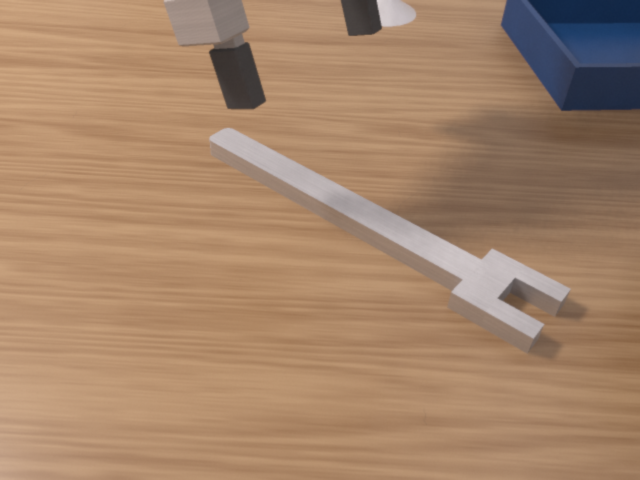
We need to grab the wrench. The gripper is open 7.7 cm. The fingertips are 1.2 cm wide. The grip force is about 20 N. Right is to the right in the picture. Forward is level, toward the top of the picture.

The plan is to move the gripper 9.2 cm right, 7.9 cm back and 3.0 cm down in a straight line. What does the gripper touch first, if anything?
Nothing
